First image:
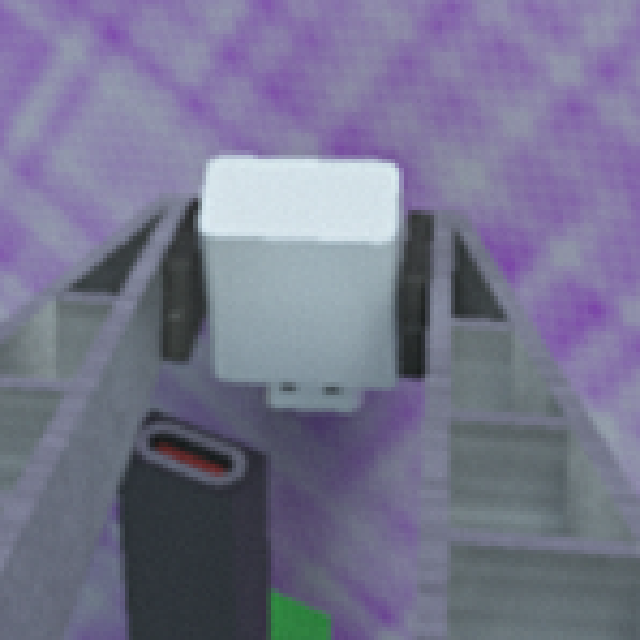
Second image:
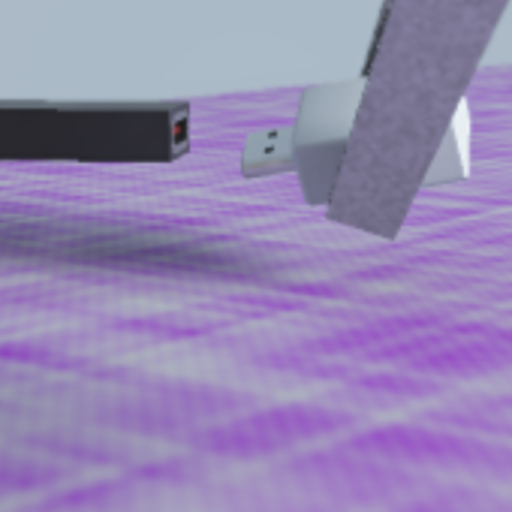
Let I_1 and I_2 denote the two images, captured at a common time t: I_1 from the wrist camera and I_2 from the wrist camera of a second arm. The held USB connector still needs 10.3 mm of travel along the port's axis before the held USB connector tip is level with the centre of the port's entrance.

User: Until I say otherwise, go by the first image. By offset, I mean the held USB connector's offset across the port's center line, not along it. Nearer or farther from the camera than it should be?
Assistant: nearer
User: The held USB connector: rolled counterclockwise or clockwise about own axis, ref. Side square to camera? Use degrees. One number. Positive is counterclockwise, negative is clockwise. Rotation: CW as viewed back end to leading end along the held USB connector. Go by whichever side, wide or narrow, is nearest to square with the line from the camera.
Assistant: -8
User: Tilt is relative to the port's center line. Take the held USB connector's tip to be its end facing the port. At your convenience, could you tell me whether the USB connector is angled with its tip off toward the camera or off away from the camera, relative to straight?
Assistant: Away
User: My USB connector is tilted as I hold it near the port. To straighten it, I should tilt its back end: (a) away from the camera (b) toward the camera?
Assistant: a
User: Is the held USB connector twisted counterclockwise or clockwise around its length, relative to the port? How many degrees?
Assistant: counterclockwise, 23°
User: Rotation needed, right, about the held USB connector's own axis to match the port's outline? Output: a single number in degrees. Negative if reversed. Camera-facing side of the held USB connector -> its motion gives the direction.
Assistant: -23
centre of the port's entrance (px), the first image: (190, 453)
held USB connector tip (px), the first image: (313, 399)
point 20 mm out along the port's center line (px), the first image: (182, 277)
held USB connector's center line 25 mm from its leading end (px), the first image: (300, 200)
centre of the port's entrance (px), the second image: (180, 131)
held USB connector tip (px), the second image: (246, 156)
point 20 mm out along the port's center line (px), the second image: (341, 133)
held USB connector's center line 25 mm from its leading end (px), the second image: (458, 120)
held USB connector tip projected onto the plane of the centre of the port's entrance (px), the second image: (159, 154)
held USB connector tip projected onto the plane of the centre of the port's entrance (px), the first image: (314, 488)
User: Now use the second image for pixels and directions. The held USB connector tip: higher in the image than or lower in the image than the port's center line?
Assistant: lower
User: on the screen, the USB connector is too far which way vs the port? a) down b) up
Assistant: a
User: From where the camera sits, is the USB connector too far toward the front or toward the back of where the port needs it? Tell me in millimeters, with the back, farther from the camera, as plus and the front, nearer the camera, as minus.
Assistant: -11 mm
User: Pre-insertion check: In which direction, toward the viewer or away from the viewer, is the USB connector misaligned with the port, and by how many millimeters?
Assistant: Toward the viewer, 11 mm
